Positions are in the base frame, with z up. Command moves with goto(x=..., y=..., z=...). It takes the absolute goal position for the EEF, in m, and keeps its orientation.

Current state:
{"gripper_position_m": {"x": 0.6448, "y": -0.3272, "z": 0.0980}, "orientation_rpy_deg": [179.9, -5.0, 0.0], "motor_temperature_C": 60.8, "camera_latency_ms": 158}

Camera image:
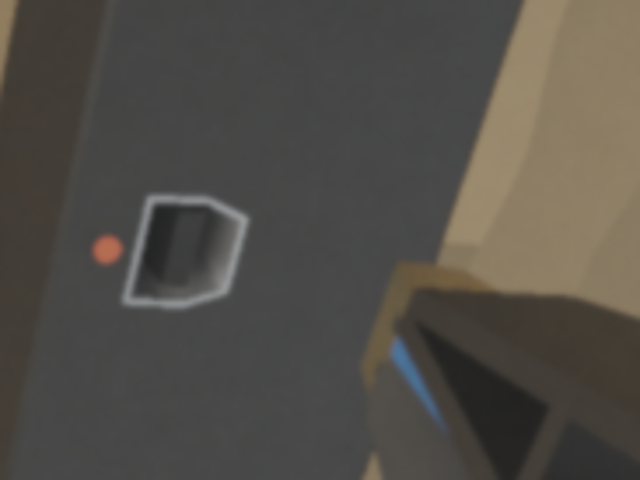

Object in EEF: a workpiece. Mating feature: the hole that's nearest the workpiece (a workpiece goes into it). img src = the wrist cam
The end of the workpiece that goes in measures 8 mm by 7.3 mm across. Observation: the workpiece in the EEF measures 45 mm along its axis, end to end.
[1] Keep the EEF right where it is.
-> goto(x=0.6448, y=-0.3272, z=0.0980)
